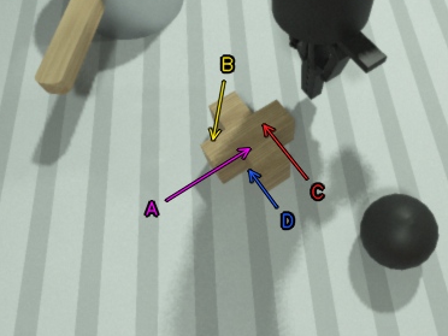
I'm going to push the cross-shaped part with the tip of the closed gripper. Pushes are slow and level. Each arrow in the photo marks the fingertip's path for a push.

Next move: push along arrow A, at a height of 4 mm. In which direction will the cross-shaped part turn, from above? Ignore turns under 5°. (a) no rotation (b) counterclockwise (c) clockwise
a
